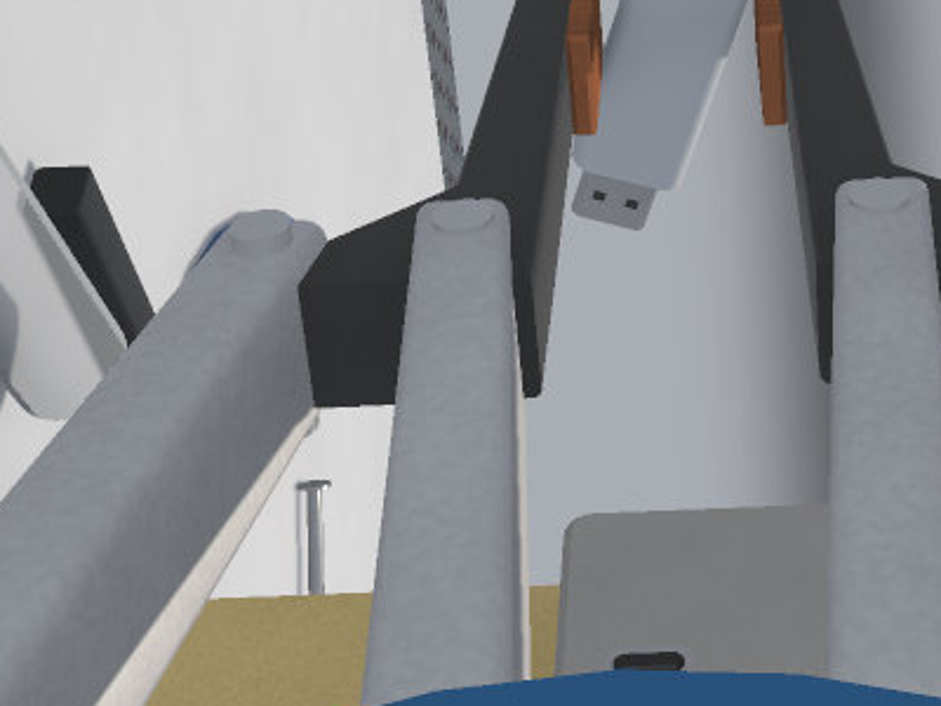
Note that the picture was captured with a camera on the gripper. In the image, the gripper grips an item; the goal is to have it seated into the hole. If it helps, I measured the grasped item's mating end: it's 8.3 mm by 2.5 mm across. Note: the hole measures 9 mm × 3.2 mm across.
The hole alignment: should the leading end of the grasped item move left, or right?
right
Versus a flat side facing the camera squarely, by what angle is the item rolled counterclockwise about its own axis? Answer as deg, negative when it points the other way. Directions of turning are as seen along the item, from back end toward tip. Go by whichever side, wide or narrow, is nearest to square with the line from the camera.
+10
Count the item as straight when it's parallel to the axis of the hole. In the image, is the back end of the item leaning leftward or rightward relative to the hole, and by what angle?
Rightward, 20°
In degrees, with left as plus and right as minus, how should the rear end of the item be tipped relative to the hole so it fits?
+20°
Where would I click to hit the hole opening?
(648, 663)
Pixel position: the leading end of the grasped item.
(607, 217)
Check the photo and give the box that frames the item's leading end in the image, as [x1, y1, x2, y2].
[571, 204, 643, 231]
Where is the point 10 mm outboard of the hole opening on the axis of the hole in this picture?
(644, 603)
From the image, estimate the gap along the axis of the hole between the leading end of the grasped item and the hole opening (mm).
66.3
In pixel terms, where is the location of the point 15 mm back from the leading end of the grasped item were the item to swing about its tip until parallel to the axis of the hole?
(598, 99)
